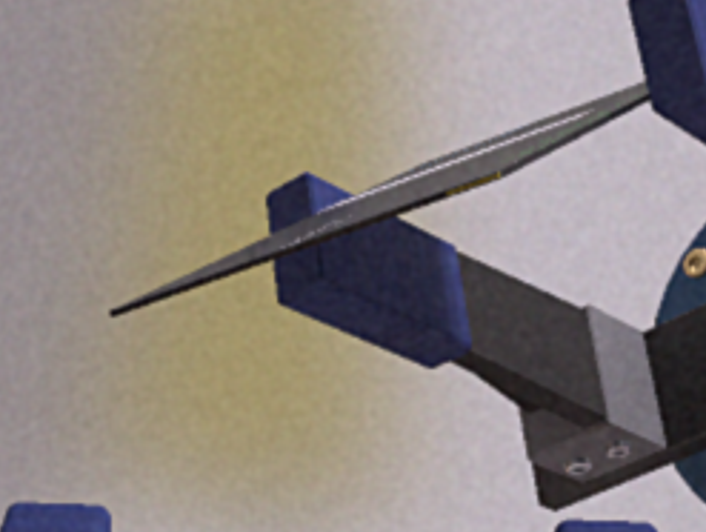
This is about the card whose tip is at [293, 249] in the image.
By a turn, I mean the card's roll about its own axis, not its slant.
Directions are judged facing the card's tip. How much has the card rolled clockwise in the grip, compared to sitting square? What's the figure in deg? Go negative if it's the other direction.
7
